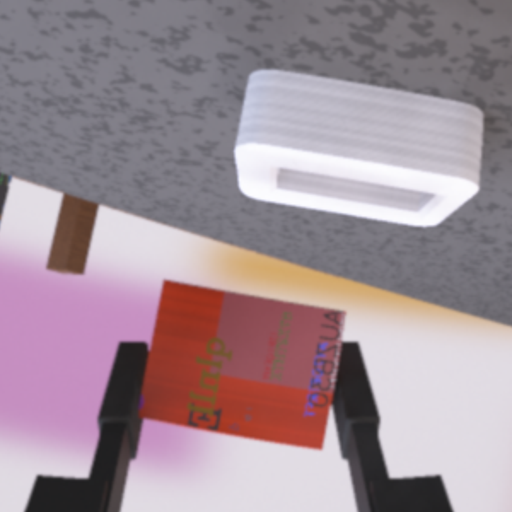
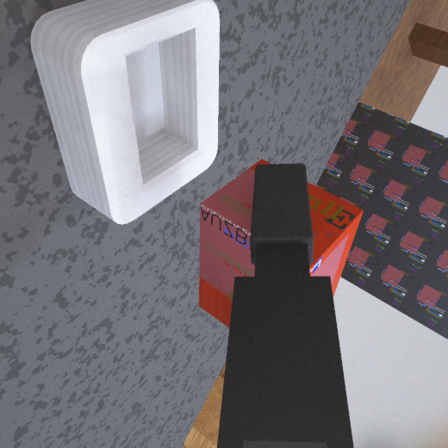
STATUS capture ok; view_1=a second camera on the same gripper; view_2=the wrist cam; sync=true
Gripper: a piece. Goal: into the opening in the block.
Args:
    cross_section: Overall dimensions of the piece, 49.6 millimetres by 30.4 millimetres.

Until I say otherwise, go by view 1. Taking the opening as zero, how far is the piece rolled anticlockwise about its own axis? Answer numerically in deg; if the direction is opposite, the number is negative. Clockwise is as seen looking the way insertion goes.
-2

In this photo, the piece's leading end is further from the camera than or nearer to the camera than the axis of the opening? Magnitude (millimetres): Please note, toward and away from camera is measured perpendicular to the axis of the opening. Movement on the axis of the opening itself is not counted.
16.3 mm nearer

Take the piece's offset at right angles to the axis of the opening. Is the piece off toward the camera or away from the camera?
toward the camera
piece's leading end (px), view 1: (253, 300)
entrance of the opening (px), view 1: (352, 195)
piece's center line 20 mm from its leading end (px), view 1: (241, 368)
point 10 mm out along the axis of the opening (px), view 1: (348, 225)
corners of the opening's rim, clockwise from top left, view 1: (276, 168), (440, 196), (417, 218), (274, 194)
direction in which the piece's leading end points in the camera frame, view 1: [0.18, -0.96, 0.22]
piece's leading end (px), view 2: (228, 236)
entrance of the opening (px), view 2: (171, 112)
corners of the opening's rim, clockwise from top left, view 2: (130, 58), (199, 29), (201, 151), (146, 187)
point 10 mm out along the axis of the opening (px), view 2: (192, 122)
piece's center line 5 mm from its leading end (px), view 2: (239, 242)
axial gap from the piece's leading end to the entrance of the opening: 39.9 mm
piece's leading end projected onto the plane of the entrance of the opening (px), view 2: (147, 186)
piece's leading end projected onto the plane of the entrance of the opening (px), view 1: (276, 168)
